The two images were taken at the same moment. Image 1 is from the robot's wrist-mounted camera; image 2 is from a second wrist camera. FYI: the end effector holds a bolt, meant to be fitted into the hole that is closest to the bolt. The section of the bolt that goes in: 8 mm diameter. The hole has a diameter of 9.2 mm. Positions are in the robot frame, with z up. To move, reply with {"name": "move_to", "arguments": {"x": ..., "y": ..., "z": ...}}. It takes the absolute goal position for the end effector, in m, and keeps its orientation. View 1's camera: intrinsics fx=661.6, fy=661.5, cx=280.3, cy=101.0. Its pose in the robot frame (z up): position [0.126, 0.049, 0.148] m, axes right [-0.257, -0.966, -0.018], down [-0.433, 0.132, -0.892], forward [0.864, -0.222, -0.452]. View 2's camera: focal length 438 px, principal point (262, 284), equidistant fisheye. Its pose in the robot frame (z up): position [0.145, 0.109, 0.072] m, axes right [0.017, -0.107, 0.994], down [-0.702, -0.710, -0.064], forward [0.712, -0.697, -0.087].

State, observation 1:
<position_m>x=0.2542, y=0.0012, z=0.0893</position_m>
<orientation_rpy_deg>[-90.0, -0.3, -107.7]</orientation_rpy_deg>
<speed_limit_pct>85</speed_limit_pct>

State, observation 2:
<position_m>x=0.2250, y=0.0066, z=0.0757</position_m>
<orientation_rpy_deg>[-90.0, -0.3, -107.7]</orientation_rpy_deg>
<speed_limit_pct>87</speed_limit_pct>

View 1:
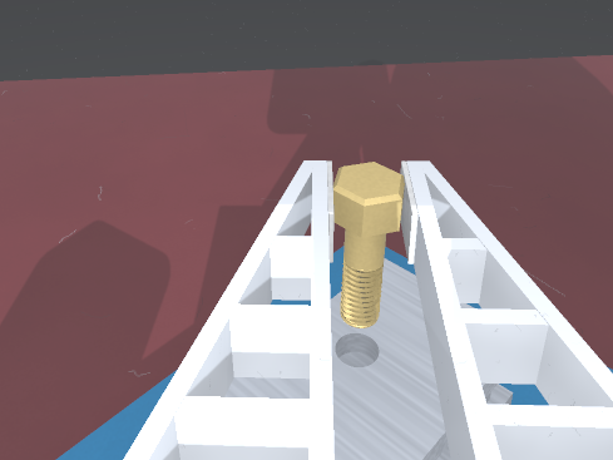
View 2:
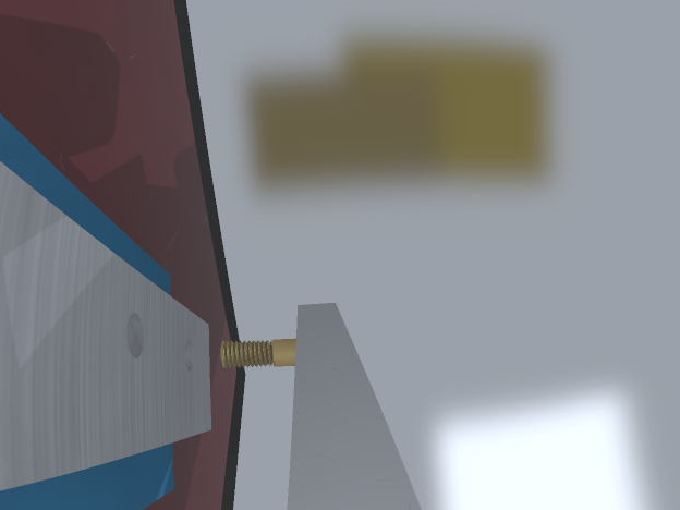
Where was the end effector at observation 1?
x=0.2542, y=0.0012, z=0.0893
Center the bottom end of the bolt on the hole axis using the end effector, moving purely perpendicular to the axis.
{"name": "move_to", "arguments": {"x": 0.2253, "y": 0.0066, "z": 0.0757}}
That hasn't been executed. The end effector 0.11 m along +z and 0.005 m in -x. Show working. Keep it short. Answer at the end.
Now at x=0.2250, y=0.0066, z=0.0757
Move by x=-0.0050, y=0.0000, z=0.1100
x: 0.2250 - 0.0050 = 0.2200
y: 0.0066 + 0.0000 = 0.0066
z: 0.0757 + 0.1100 = 0.1857
Answer: {"name": "move_to", "arguments": {"x": 0.2200, "y": 0.0066, "z": 0.1857}}
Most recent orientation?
[-90.0, -0.3, -107.7]
